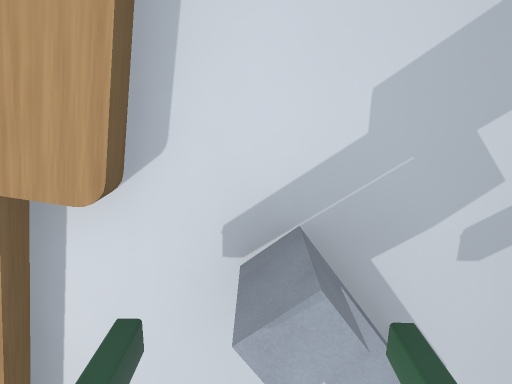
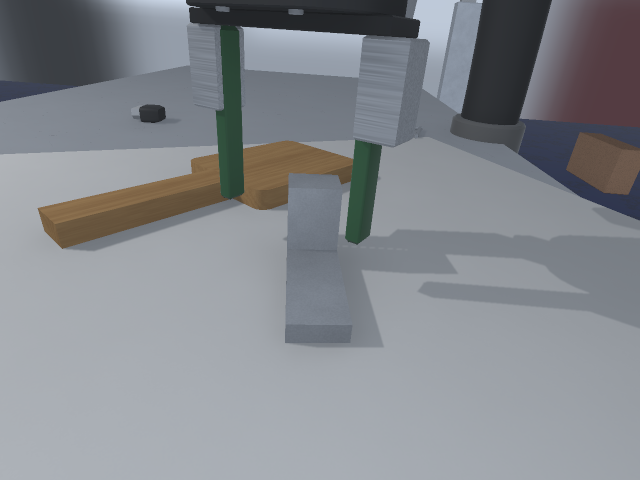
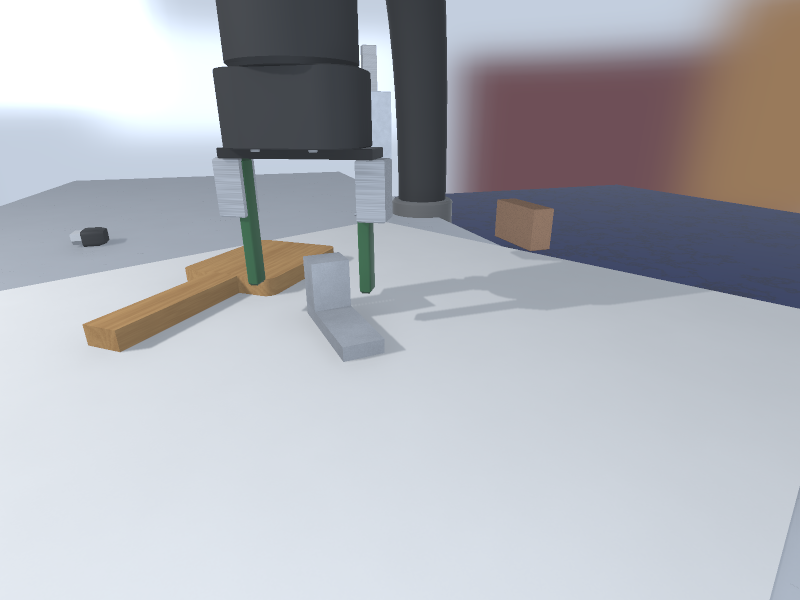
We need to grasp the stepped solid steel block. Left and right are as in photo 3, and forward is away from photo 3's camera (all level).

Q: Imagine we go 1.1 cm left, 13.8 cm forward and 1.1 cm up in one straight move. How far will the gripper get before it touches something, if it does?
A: All the way
